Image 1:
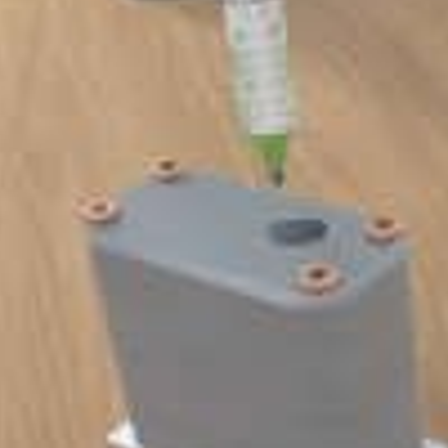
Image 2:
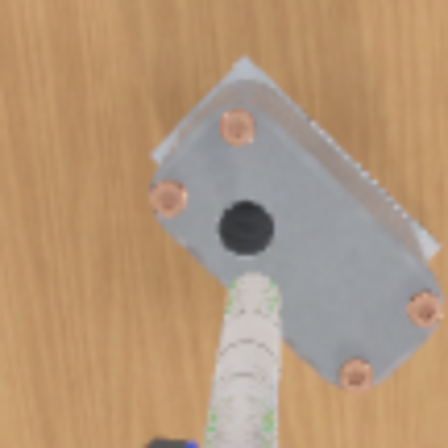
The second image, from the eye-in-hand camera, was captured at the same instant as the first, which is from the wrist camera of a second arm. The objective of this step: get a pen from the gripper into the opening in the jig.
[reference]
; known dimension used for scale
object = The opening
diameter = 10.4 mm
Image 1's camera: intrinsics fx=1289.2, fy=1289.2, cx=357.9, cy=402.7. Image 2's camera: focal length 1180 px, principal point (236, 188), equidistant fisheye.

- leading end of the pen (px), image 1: (278, 185)
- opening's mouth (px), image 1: (297, 229)
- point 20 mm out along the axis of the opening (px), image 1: (282, 120)
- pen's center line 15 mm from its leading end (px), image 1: (267, 104)
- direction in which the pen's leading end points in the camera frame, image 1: [0.09, 0.80, 0.59]
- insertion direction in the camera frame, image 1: [0.09, 0.80, 0.59]
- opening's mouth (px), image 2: (245, 228)
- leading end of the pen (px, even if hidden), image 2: (255, 281)
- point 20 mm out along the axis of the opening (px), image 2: (241, 255)
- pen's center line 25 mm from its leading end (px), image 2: (251, 322)
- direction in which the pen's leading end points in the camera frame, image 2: [0.04, -0.19, 0.98]
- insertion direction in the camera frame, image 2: [0.04, -0.19, 0.98]
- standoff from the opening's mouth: 4.4 mm
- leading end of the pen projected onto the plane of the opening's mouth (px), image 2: (256, 275)
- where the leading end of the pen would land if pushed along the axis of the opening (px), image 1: (281, 208)
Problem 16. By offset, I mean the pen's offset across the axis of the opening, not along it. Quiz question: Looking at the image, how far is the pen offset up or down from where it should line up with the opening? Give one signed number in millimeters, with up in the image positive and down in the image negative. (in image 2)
-8.7 mm
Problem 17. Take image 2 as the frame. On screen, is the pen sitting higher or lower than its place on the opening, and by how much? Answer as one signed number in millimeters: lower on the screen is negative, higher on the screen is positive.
-8.7 mm
